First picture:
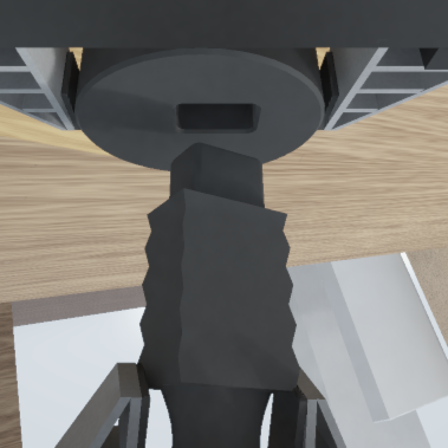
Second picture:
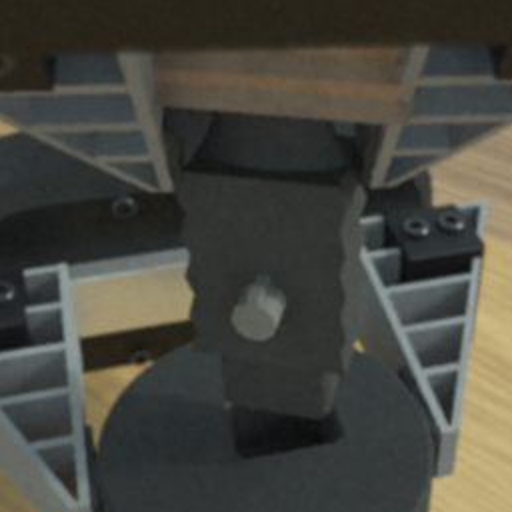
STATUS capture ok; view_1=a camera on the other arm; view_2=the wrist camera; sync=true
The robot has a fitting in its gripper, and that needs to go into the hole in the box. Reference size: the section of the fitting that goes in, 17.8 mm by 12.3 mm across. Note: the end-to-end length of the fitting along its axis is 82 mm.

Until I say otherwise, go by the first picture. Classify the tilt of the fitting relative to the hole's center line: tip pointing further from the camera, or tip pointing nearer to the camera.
further

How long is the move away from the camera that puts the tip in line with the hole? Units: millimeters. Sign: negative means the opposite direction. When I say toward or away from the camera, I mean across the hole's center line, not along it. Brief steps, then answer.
The first picture: tip at [216, 161], hole at [216, 119]
The second picture: tip at [283, 387], hole at [281, 420]
Let g be the gap along the axis, d the offset away from the first picture's camera, and s the offset to the right in the first picture
s ≈ -0.2 mm
In the first picture it looks 9.3 mm out along the axis: 0.87 g + 0.49 d = 9.3
In the second picture it looks 5.3 mm out along the axis: 0.69 g - 0.69 d + 0.21 s = 5.3
Solving: g = 9.6 mm, d = 1.9 mm
=> -1.9

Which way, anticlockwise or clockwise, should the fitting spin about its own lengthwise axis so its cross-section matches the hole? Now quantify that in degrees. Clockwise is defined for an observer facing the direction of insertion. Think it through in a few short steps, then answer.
Across its tip, its midline runs from [182, 152] to [247, 170]
Matched to the hole, that would run from [178, 160] to [254, 162]
So it's rolled about 29° clockwise
=> anticlockwise, 29 degrees

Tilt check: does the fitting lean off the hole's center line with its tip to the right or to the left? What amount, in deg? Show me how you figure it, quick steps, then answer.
Tip at [216, 161]
50 mm back along its center line: [217, 426]
If it were straight, that would be at [223, 426]
The difference has a component of 5.5 px to the left
At about 5.84 px/mm, that's 5.5 / 5.84 = 0.9 mm
Its back end leans asin(0.9 / 50) = 1° that way, so its tip points to the right
=> right, 1 degree

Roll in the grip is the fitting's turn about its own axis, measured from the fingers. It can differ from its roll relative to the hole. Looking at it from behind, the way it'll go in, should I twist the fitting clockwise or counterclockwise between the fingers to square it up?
counterclockwise

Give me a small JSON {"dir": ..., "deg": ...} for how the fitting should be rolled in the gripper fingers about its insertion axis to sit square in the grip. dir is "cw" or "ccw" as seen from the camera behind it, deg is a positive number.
{"dir": "ccw", "deg": 17}
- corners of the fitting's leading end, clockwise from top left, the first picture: [170, 162], [196, 141], [262, 160], [234, 179]
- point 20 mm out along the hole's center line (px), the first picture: [218, 203]
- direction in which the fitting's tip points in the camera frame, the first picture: [0.02, -0.83, 0.55]
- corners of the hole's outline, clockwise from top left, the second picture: [223, 404], [321, 385], [342, 437], [238, 458]
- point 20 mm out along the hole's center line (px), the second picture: [280, 332]
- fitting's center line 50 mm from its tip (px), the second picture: [271, 119]
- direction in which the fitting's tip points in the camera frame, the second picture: [0.05, 0.88, 0.47]
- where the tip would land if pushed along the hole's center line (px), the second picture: [283, 428]
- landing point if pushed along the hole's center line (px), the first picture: [215, 123]
